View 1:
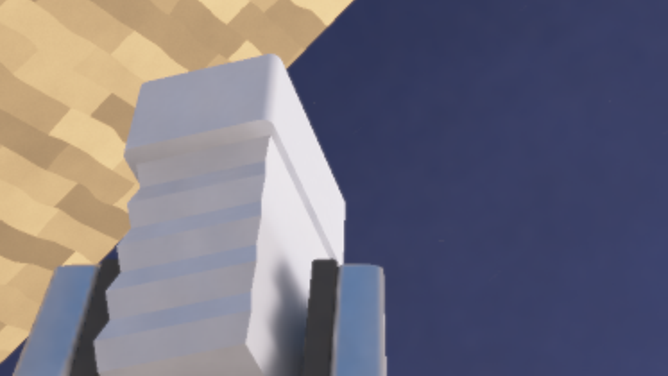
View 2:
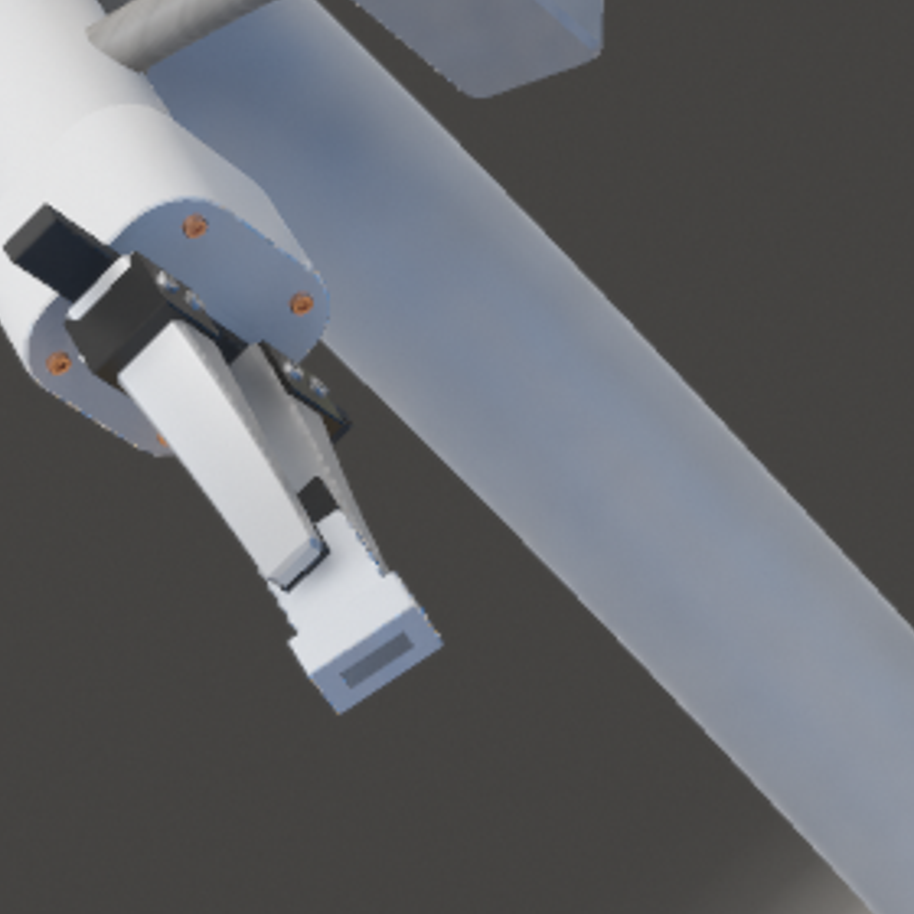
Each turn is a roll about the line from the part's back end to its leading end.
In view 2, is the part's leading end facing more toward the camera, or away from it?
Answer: toward

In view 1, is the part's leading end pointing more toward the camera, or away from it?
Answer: away

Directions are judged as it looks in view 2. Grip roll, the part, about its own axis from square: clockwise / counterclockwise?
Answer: clockwise

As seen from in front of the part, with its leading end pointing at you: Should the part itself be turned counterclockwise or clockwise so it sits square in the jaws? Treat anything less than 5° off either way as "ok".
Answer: counterclockwise
